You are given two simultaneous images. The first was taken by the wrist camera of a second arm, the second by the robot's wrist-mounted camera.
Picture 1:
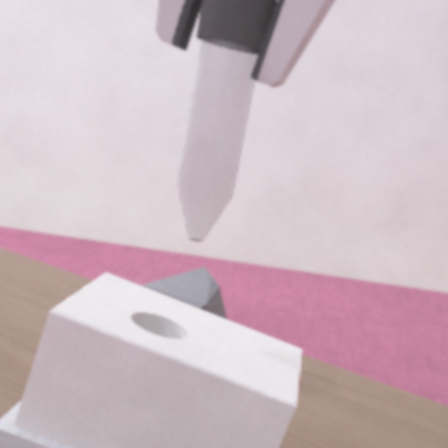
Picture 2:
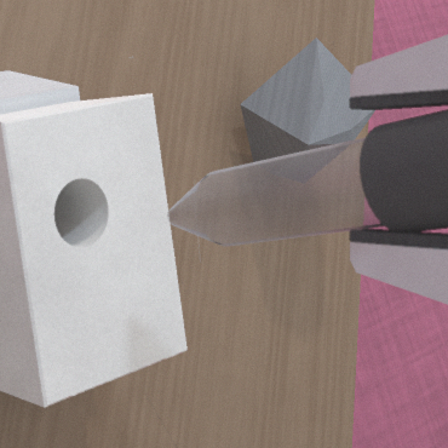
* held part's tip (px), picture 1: [195, 240]
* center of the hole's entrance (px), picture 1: [159, 325]
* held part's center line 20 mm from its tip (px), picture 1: [214, 138]
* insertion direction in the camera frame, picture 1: [-0.37, 0.89, 0.26]
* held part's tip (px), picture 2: [173, 216]
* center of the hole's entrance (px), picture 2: [81, 212]
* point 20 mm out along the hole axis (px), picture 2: [165, 218]
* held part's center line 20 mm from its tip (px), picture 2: [279, 198]
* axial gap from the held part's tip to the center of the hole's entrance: 18.1 mm
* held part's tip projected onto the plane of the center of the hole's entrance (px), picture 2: [98, 212]
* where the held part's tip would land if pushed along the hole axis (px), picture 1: [166, 321]
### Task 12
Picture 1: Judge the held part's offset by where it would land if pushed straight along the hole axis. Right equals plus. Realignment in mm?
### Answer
-1.0 mm
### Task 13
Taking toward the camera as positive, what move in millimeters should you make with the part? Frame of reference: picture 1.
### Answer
3.4 mm
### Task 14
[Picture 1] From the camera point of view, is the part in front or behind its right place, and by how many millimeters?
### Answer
Behind, 3.4 mm
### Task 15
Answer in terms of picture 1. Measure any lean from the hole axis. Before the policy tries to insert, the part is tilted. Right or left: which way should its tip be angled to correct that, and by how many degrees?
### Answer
Left, 9 degrees
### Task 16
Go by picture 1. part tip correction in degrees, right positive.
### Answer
-9
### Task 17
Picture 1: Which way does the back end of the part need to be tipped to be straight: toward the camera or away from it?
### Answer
The back end needs to be tipped toward the camera.
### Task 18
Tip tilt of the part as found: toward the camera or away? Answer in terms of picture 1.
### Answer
As found, the tip is tilted 3° toward the camera.
